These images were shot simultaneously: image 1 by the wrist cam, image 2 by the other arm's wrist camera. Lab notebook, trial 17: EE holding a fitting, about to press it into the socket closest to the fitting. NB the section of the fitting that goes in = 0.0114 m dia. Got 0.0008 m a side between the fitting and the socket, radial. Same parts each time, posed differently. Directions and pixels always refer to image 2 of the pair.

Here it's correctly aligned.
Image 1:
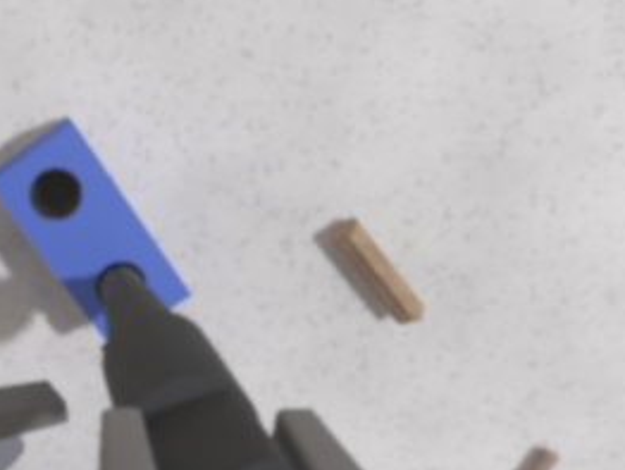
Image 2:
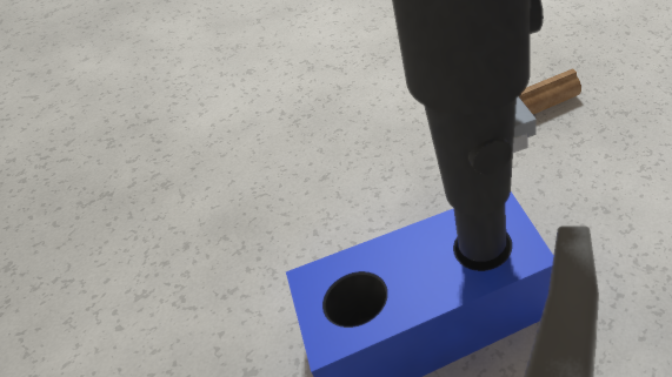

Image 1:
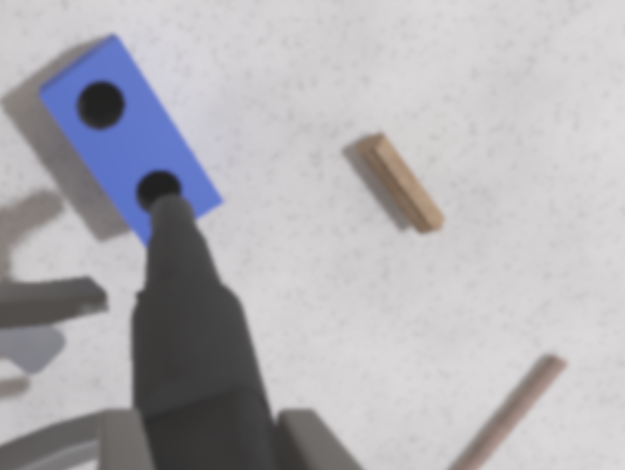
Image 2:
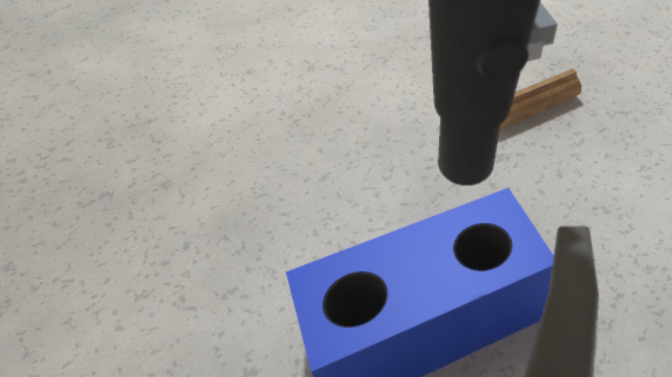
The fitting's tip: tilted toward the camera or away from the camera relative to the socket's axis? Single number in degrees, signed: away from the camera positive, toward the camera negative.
7.2

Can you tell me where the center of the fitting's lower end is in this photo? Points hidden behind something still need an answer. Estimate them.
[465, 164]

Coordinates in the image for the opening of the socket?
[482, 246]

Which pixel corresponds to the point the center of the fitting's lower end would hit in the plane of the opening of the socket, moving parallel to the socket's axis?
[474, 248]

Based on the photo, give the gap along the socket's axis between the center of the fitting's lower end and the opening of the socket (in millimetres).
28.1 mm

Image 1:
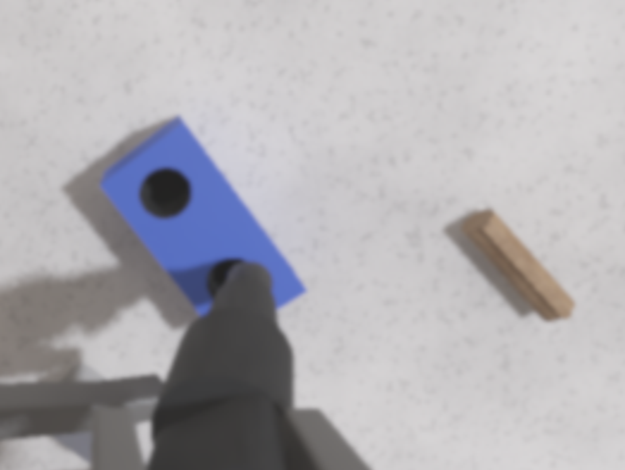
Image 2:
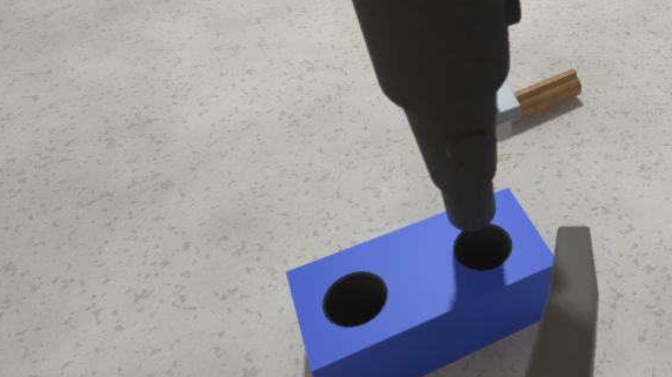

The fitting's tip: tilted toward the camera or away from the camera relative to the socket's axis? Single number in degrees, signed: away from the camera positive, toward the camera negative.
10.3

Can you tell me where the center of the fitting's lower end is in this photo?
[471, 210]

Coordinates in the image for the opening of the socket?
[482, 246]

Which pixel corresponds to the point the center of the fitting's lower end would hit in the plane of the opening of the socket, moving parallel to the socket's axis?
[473, 233]

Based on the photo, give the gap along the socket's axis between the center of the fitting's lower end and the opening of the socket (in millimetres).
8.5 mm
